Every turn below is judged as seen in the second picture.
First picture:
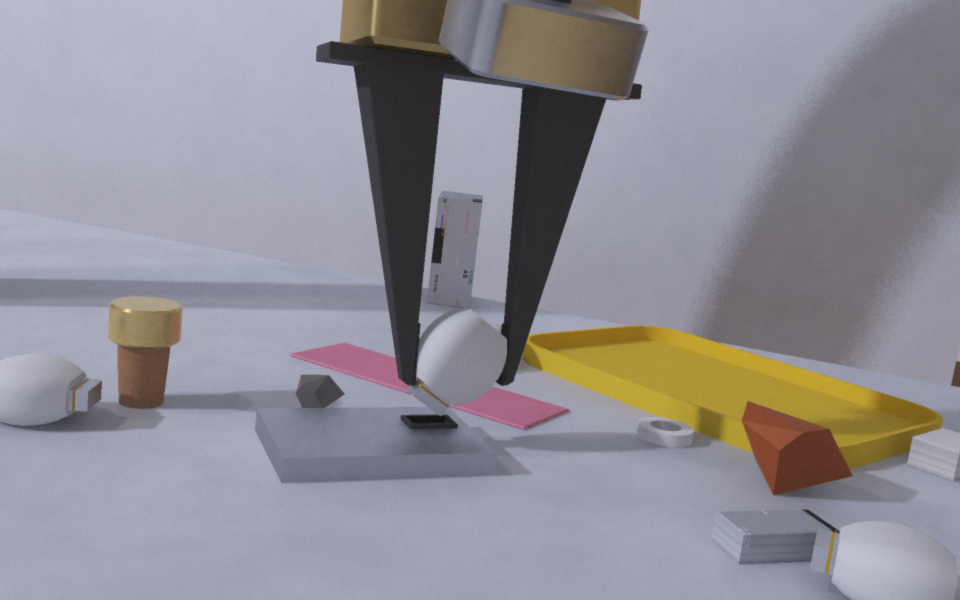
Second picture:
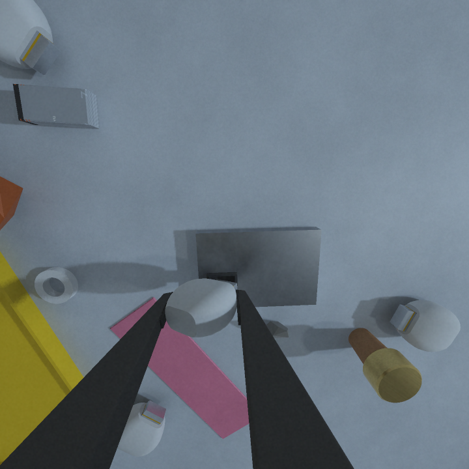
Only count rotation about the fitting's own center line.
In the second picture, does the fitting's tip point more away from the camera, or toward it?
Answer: away
